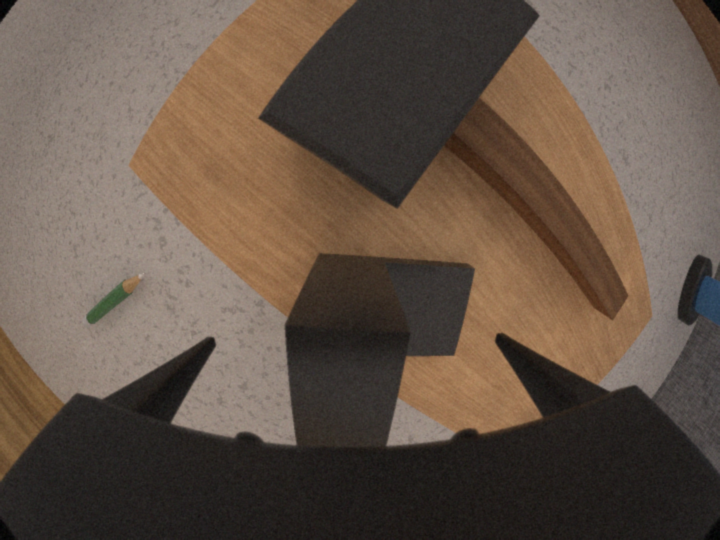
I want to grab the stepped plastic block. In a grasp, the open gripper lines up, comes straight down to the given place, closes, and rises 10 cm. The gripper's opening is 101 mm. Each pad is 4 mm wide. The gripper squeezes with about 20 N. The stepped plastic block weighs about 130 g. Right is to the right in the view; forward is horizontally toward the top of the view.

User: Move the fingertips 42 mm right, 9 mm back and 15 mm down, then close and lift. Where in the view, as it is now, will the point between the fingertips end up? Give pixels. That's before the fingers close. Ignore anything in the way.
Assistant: [457, 340]

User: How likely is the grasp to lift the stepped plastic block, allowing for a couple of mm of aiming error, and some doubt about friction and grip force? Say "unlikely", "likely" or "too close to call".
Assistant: unlikely

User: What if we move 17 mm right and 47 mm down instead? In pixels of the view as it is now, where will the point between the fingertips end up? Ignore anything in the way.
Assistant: [389, 291]

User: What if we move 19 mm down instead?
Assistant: [355, 319]
